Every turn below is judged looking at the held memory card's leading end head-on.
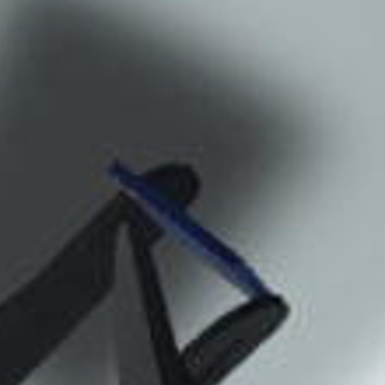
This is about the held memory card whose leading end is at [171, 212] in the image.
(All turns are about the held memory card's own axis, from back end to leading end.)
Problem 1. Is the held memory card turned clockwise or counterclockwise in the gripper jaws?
counterclockwise
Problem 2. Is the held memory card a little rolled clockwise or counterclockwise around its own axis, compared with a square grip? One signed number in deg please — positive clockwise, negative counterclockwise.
-16.1
